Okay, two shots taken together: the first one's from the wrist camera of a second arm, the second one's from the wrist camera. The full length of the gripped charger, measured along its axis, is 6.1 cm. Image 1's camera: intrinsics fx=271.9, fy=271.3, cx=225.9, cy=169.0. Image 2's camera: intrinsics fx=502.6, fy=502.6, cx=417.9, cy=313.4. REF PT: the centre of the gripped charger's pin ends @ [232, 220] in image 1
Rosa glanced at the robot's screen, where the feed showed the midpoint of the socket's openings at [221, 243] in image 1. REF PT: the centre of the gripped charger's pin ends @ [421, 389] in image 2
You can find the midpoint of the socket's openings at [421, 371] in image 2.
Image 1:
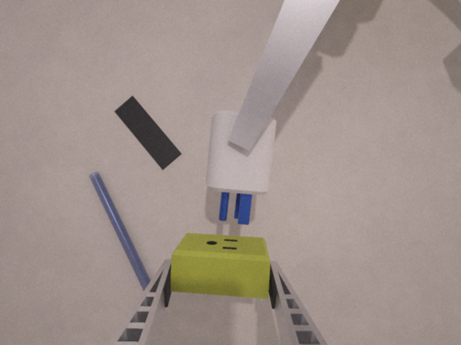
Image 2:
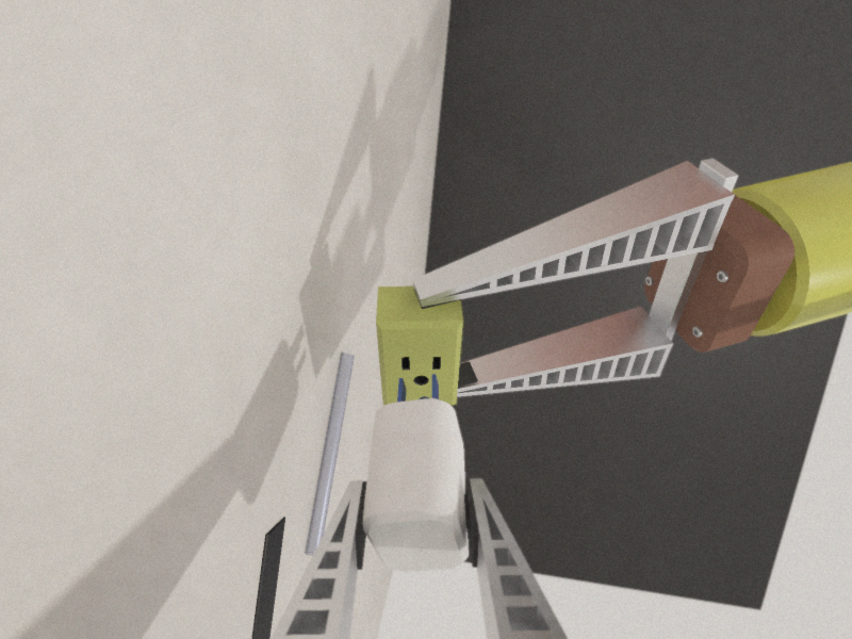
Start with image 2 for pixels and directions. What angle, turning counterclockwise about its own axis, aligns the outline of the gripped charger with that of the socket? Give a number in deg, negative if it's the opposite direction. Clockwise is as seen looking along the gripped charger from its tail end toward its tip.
-12
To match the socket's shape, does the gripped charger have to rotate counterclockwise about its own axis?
No
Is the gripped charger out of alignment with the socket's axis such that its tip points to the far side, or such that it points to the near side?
Far side
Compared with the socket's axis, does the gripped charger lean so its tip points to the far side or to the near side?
Far side
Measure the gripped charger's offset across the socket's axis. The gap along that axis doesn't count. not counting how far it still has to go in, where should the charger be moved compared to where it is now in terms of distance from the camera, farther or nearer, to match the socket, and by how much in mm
farther, 5.8 mm
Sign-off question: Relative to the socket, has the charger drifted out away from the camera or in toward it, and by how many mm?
In toward the camera, 5.8 mm
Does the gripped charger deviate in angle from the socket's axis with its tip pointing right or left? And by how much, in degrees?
Right, 2°
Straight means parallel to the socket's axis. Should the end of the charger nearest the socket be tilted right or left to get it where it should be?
left
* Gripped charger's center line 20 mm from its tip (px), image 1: [236, 187]
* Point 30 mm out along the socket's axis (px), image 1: [223, 193]
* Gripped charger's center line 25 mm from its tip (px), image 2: [420, 443]
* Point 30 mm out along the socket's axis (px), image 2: [422, 433]
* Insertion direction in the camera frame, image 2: [-0.02, -0.69, 0.73]
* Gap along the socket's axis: 14.1 mm
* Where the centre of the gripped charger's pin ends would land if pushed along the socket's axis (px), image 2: [421, 362]
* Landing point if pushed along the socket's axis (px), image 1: [231, 244]
